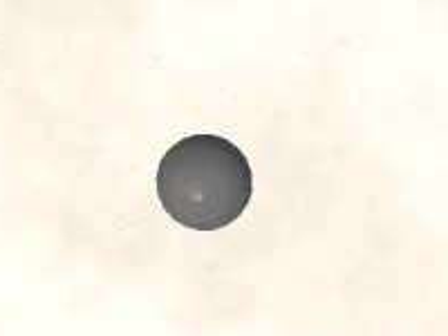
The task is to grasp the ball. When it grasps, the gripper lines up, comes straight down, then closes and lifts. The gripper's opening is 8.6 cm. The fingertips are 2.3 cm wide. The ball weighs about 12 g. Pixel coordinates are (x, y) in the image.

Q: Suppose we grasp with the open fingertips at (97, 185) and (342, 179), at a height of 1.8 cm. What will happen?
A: It's held firmly, and lifts cleanly.
